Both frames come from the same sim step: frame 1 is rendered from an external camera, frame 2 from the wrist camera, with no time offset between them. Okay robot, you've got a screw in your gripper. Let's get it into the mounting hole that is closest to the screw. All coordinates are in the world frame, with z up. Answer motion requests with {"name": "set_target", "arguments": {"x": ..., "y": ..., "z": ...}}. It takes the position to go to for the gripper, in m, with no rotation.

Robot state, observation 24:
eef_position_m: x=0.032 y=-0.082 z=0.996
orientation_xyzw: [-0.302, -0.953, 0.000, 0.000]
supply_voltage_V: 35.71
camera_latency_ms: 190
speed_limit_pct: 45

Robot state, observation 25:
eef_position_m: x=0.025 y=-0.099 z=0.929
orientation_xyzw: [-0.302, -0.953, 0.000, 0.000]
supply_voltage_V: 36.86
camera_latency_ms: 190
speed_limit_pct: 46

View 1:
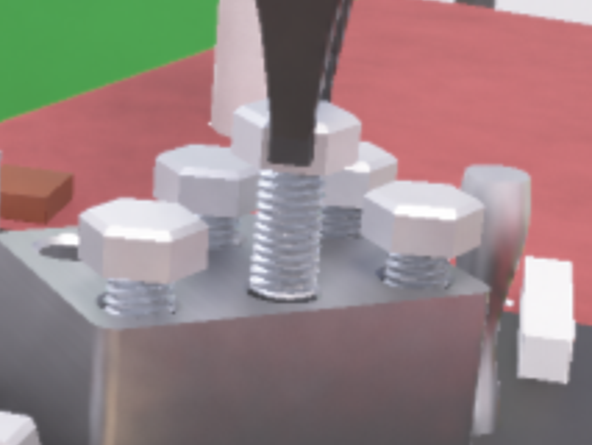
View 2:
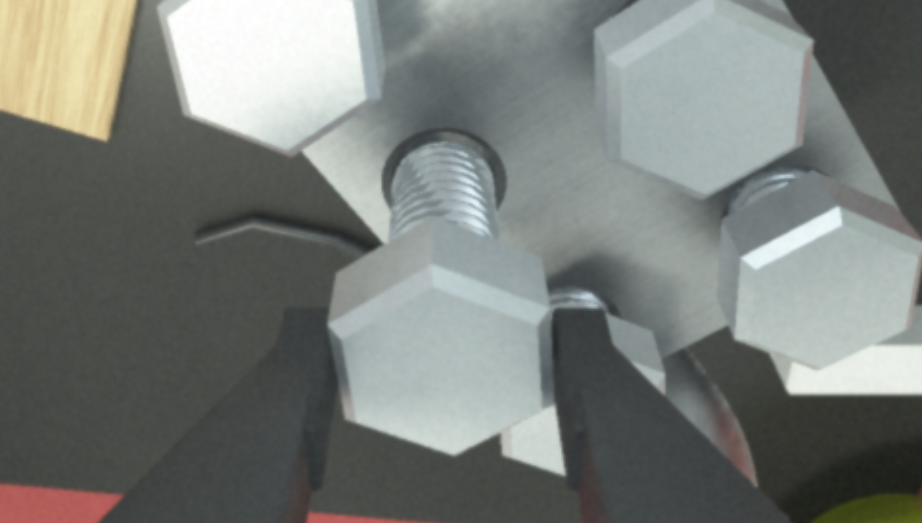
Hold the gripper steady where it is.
{"name": "set_target", "arguments": {"x": 0.025, "y": -0.099, "z": 0.929}}
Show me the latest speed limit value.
46%
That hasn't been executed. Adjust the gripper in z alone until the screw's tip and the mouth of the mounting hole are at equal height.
{"name": "set_target", "arguments": {"x": 0.025, "y": -0.099, "z": 0.929}}
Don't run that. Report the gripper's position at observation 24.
x=0.032 y=-0.082 z=0.996
